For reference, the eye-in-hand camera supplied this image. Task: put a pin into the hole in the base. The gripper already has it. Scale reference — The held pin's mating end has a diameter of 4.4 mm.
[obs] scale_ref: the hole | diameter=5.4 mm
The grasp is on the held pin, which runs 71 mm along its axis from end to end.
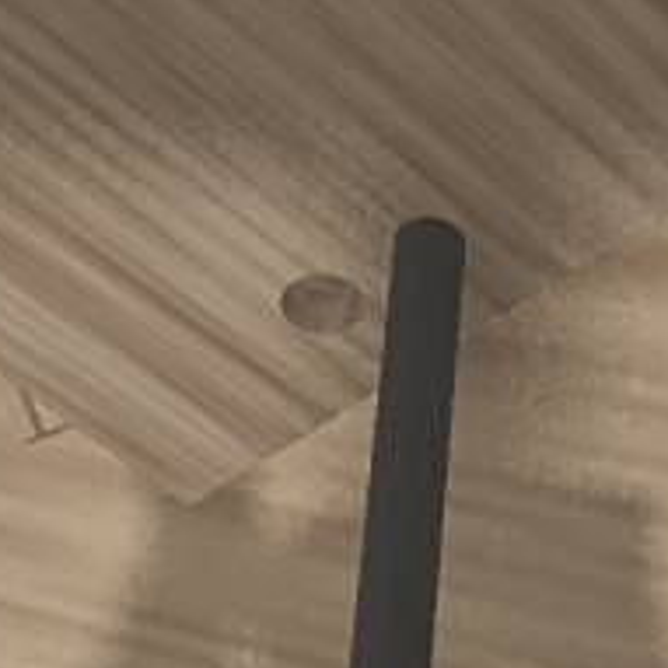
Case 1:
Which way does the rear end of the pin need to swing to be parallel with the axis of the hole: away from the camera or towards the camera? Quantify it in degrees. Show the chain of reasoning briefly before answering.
If it were straight, the pin would be seen about 44° from end-on
It's seen about 45° from end-on
Its rear end leans 45 - 44 = 1° away from the camera, so its tip points towards the camera
Answer: 1° towards

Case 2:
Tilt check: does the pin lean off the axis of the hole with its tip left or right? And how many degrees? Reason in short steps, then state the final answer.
Tip at [429, 243]
20 mm back along its center line: [406, 493]
If it were straight, that would be at [421, 488]
The difference has a component of 14.8 px left
At about 17.74 px/mm, that's 14.8 / 17.74 = 0.8 mm
Its rear end leans asin(0.8 / 20) = 2° that way, so its tip points right
Answer: 2° right

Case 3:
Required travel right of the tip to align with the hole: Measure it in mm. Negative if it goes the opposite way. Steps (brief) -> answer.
Tip at [429, 243], hole at [323, 304]
Gap along the axis ≈ 0.3 mm
Pushed straight in, it lands at [430, 240]
Its miss has a component of 103.6 px right
Scale that way ≈ 16.1 px/mm
Offset = 103.6 / 16.1 = 6.4 mm
Answer: -6.4

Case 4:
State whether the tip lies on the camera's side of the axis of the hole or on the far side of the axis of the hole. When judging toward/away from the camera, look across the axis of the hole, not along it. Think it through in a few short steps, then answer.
Tip at [429, 243], hole at [323, 304]
Gap along the axis ≈ 0.3 mm
Pushed straight in, it lands at [430, 240]
Its miss has a component of 69.5 px towards the camera
Scale that way ≈ 11.56 px/mm
Offset = 69.5 / 11.56 = 6.0 mm
Answer: Camera's side

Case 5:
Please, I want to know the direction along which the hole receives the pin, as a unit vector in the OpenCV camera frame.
[0.07, -0.75, 0.66]

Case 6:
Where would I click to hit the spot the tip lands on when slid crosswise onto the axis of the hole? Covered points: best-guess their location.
[322, 307]
